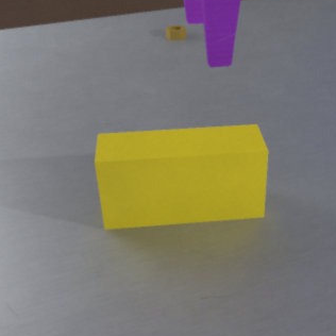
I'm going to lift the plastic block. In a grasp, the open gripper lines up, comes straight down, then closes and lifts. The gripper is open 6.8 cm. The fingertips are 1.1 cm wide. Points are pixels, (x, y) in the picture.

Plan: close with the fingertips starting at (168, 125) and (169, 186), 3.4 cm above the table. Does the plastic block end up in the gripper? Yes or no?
Yes
